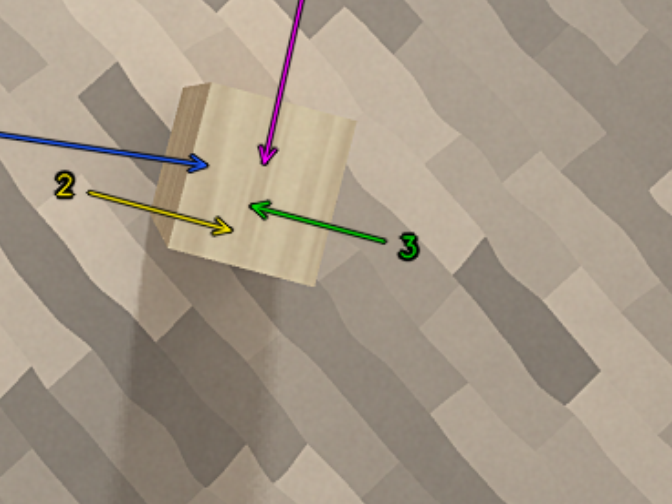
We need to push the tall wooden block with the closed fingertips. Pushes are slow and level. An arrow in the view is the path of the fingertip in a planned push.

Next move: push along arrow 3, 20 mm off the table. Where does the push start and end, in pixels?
From (384, 241) to (252, 206)

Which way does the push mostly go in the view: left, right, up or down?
left

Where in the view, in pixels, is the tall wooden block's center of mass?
(239, 173)

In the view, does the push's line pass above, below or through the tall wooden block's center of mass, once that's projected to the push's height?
Below it

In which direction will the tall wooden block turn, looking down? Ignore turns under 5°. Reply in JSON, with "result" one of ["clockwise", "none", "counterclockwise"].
{"result": "clockwise"}
